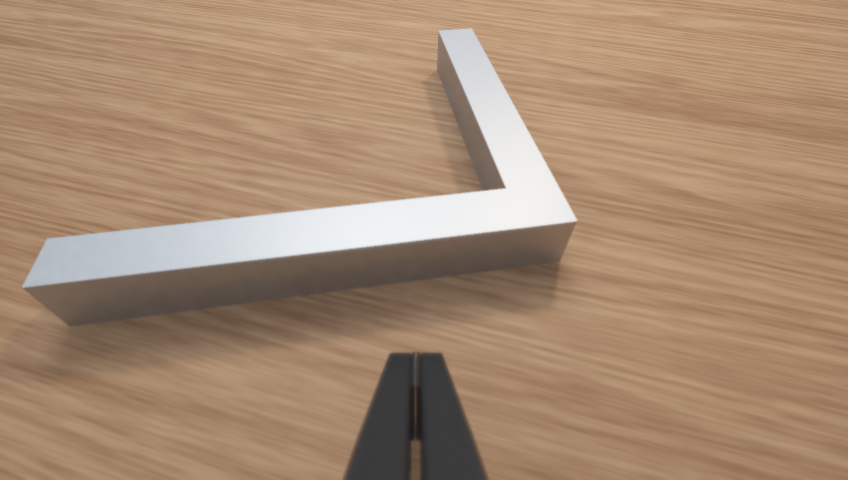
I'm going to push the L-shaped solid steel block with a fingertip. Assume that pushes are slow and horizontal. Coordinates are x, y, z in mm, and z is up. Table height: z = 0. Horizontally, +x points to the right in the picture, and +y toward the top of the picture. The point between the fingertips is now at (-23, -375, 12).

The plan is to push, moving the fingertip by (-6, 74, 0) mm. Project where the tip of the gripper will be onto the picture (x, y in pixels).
(402, 176)

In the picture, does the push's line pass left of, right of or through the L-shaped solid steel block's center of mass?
Through it

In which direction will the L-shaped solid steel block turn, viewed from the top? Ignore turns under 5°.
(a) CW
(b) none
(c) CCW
b
